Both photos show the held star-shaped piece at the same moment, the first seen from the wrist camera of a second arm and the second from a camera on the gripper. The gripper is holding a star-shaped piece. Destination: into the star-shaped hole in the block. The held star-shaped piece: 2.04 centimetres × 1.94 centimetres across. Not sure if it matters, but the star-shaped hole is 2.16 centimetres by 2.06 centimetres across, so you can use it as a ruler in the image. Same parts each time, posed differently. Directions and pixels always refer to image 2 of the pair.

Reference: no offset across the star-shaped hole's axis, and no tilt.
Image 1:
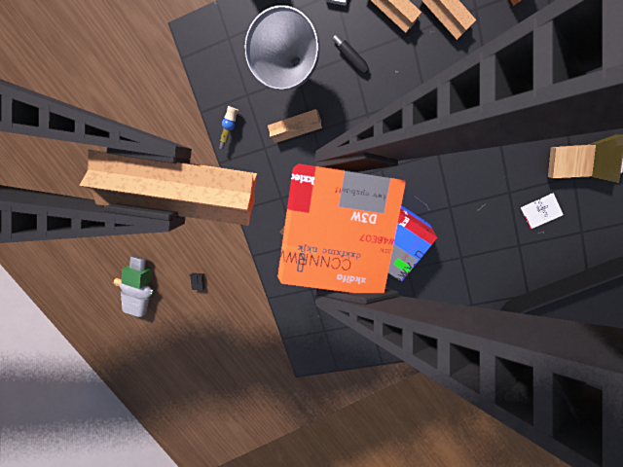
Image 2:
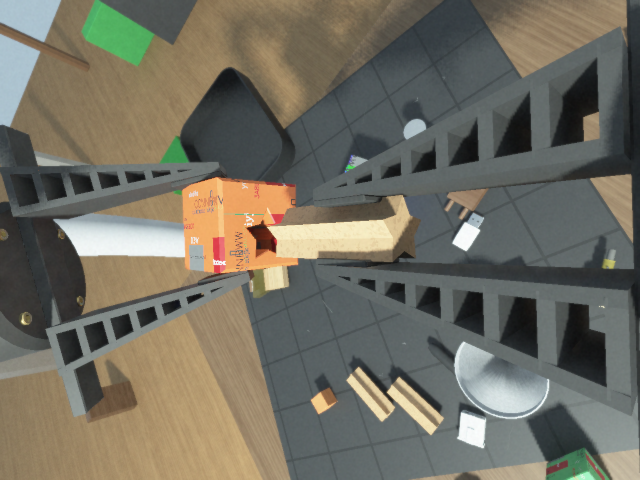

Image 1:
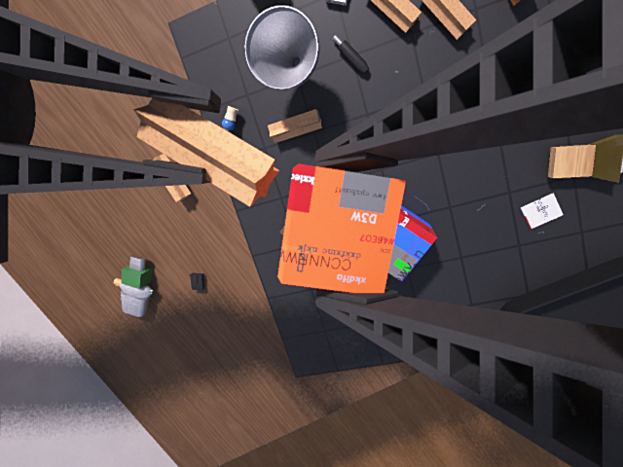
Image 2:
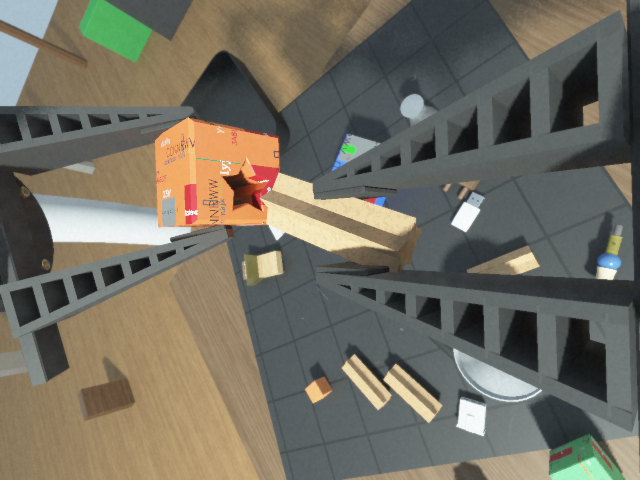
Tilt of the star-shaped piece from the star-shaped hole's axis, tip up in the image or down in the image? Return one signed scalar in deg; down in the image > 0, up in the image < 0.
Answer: -24
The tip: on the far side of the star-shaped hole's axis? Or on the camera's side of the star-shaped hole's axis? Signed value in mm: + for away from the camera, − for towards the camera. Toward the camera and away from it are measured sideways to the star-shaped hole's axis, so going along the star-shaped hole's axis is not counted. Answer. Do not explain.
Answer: 5.8
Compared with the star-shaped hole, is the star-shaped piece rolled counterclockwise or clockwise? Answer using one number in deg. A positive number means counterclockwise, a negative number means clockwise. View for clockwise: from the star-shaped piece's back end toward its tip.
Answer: 17
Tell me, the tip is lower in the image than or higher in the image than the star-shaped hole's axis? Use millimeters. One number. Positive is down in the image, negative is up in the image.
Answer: 6.6
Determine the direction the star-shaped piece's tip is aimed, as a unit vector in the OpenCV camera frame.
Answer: [-0.82, -0.33, 0.47]

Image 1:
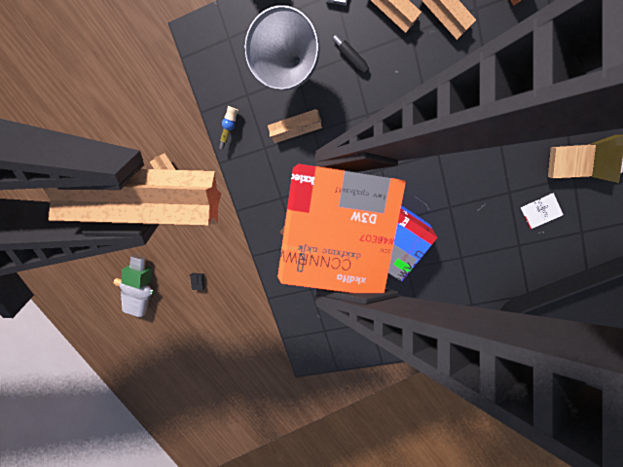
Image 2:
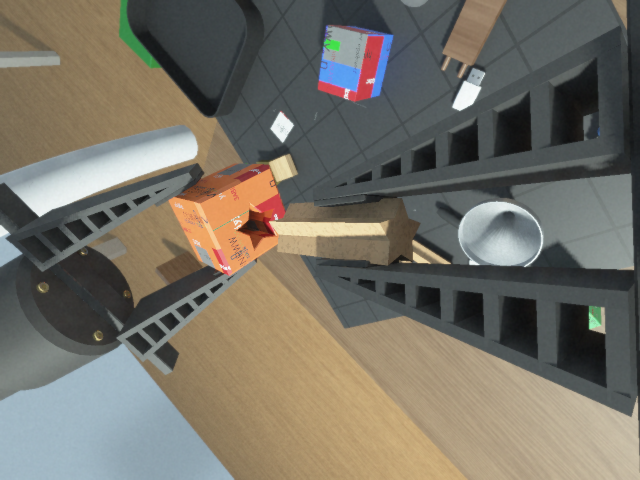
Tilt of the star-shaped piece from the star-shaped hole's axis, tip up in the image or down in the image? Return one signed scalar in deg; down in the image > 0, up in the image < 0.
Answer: 7
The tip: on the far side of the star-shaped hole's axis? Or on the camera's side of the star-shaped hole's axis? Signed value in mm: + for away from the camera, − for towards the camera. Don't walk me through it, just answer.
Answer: -2.8
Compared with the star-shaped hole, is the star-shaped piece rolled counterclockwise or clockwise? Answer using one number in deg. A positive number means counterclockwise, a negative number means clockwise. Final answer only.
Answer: -28
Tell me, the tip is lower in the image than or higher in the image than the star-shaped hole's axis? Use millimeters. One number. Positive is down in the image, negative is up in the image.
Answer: -1.8
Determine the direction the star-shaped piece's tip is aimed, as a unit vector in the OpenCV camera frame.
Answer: [-0.67, -0.04, 0.74]

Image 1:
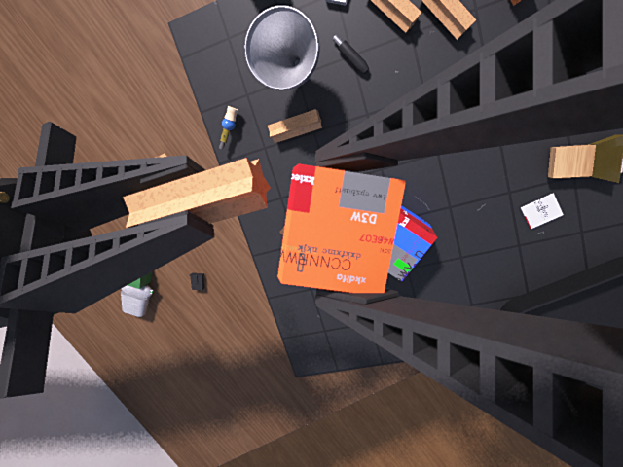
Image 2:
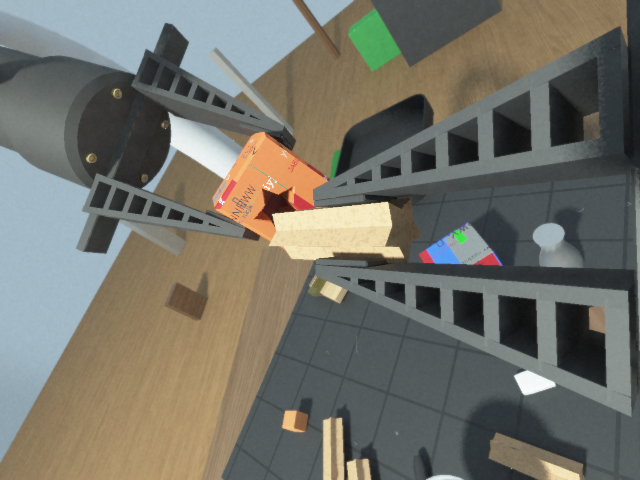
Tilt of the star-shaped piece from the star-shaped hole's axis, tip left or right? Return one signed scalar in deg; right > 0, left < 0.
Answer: -26
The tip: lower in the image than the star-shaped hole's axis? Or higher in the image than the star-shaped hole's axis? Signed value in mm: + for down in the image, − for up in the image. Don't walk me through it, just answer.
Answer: 7.9
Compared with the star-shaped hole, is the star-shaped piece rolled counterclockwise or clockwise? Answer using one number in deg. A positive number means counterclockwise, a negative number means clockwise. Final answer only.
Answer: 1
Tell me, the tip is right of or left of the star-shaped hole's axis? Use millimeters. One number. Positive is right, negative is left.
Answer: 0.6
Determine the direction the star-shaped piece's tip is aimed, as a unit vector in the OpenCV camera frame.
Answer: [-0.70, 0.02, 0.72]

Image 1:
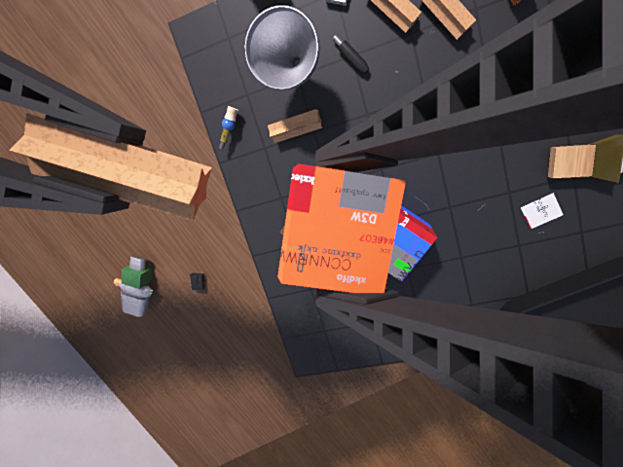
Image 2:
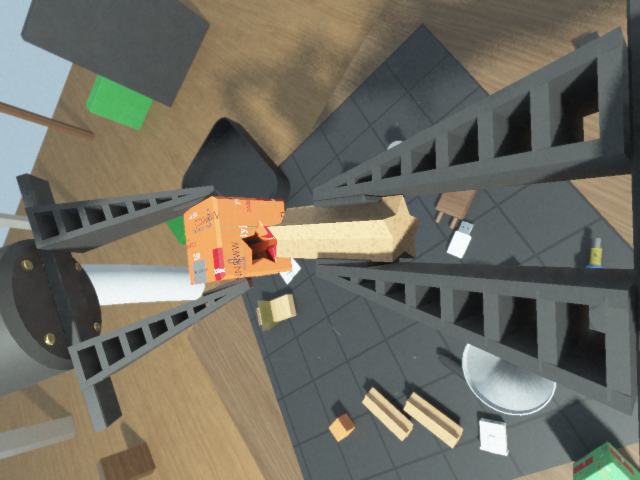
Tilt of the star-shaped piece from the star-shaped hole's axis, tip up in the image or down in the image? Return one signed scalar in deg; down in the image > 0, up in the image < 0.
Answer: -9
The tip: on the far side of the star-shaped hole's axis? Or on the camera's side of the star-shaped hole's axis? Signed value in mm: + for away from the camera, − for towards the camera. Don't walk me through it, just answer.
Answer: -7.2
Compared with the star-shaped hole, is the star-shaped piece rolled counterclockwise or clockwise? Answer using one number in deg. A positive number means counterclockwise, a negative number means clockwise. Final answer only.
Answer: 0
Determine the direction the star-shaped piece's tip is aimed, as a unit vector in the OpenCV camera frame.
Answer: [-0.70, 0.02, 0.72]

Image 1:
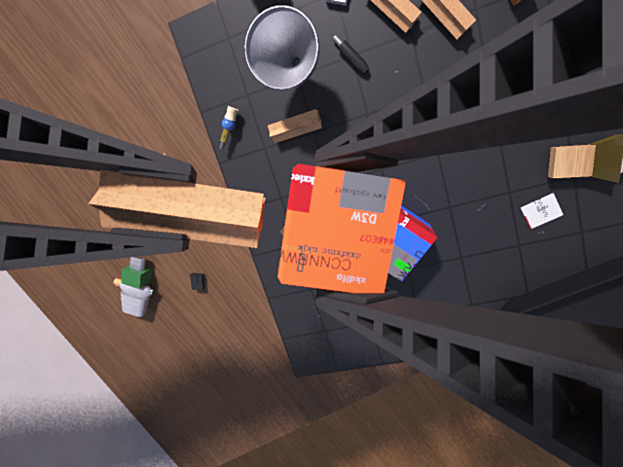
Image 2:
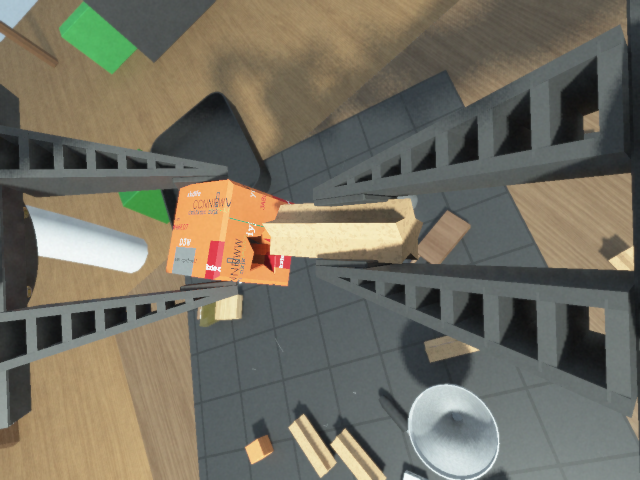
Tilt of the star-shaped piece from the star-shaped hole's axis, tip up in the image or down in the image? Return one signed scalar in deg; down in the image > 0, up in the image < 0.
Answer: 0
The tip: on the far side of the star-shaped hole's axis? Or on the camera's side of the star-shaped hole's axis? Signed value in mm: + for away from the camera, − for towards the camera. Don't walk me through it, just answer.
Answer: -0.9
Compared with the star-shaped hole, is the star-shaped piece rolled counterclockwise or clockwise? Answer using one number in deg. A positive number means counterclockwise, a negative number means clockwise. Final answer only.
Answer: 12
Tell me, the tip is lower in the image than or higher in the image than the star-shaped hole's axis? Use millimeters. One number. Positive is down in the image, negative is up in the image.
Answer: -7.5
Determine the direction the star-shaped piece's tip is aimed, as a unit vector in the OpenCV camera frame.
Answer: [-0.79, -0.02, 0.61]
